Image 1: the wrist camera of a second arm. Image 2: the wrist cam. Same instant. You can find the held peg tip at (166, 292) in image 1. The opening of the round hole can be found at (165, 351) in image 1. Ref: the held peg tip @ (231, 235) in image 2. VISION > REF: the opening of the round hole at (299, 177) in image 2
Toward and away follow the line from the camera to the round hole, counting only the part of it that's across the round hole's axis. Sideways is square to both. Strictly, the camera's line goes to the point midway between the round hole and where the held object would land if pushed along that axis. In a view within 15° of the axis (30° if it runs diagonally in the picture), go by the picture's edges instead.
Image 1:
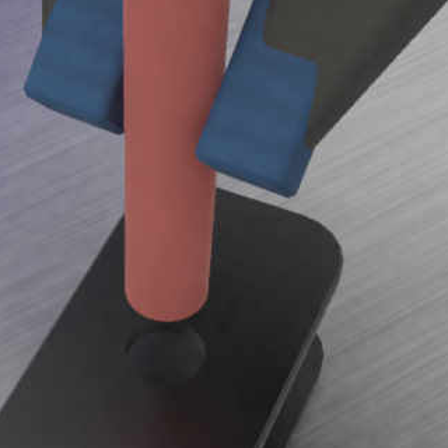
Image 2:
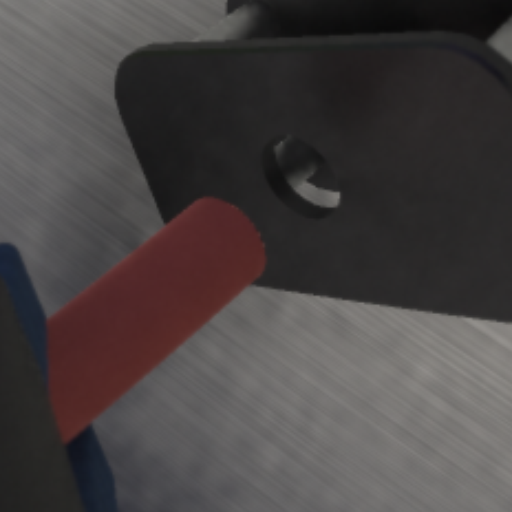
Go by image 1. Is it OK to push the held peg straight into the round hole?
Yes. It's lined up and straight, so slide it straight in.
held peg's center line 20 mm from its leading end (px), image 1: (171, 148)
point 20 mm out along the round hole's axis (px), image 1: (169, 225)
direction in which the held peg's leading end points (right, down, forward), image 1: [0.00, 0.56, 0.83]
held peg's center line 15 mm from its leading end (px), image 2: (112, 335)
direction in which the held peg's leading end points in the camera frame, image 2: [0.72, -0.45, 0.53]
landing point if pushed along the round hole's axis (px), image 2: (299, 176)
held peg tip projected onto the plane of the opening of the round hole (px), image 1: (164, 351)
